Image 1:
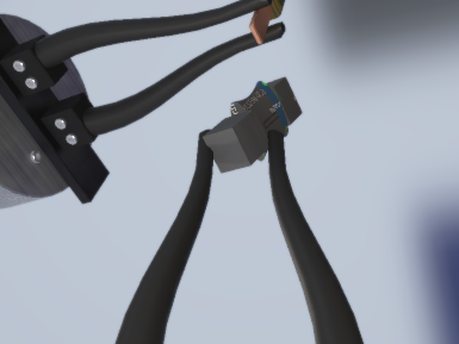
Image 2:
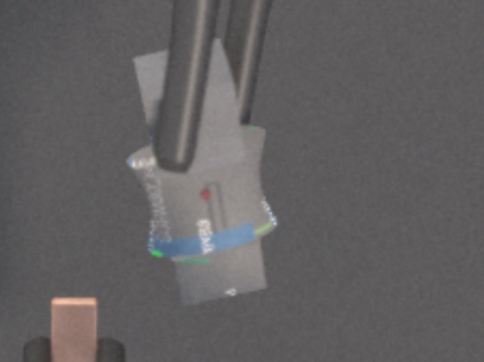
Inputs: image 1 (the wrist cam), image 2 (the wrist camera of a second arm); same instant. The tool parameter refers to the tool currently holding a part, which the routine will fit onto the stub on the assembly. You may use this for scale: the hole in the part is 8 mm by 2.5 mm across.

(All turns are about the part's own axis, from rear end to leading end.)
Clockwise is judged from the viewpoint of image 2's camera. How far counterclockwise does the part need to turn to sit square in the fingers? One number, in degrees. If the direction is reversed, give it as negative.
-29.3

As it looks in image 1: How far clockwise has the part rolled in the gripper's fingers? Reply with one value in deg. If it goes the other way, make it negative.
-29.3

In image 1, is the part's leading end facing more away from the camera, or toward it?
away
